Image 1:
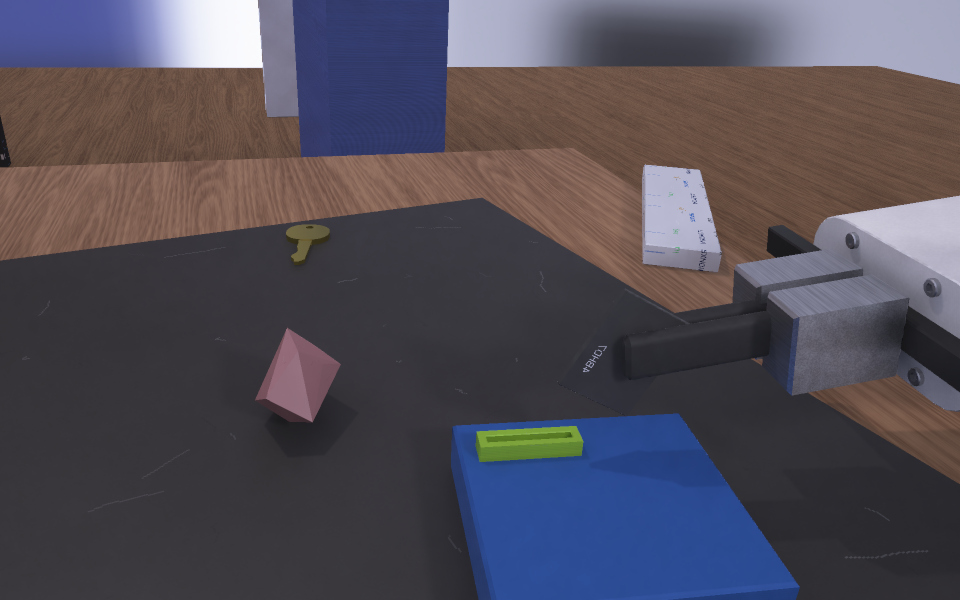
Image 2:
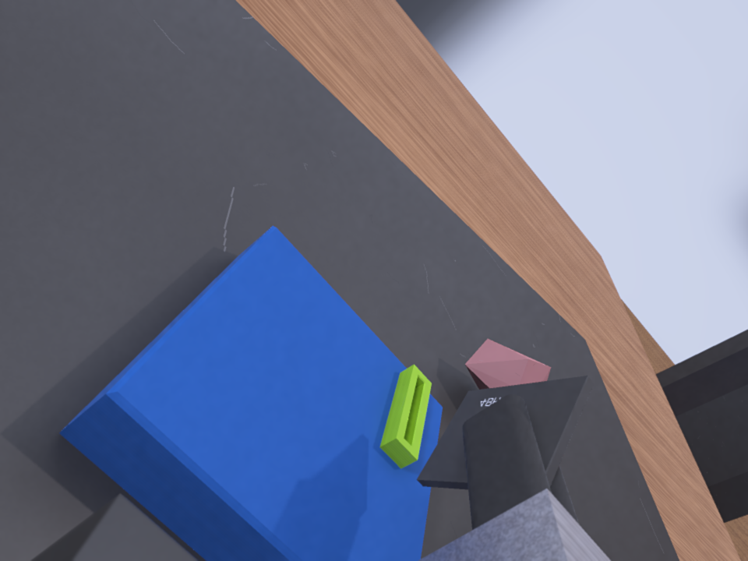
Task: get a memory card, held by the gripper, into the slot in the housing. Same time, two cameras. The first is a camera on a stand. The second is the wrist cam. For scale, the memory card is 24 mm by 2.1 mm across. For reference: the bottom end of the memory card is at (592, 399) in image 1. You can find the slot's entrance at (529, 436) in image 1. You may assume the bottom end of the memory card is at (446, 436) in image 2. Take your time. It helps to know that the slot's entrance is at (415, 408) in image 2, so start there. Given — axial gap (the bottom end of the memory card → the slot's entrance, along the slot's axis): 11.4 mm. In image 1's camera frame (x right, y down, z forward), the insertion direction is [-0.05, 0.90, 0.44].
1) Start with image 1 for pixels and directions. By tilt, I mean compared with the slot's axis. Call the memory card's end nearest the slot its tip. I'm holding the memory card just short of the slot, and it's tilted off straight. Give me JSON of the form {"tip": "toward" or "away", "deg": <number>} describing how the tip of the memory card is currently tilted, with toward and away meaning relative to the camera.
{"tip": "toward", "deg": 11}
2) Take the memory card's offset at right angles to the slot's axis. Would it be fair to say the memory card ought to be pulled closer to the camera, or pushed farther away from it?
pulled
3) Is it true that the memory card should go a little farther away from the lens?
No
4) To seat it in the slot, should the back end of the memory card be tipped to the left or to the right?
left
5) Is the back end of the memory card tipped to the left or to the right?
right
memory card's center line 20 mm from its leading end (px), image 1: (633, 342)
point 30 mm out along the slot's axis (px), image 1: (538, 343)
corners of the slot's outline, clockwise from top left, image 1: (486, 435), (570, 431), (572, 436), (487, 441)
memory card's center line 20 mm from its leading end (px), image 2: (516, 433)
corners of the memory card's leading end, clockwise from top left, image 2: (467, 391), (473, 397), (422, 486), (415, 479)
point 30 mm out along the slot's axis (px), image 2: (516, 350)
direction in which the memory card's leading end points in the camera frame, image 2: [-0.55, 0.24, 0.80]
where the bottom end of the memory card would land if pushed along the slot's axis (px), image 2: (405, 457)
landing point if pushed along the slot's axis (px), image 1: (587, 432)
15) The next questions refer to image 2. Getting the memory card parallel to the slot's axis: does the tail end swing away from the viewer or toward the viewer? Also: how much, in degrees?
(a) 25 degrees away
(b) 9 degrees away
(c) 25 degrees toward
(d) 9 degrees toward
a
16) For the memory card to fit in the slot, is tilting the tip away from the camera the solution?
No
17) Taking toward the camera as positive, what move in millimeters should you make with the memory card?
-15 mm
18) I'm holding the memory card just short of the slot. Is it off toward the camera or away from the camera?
It's off toward the camera.
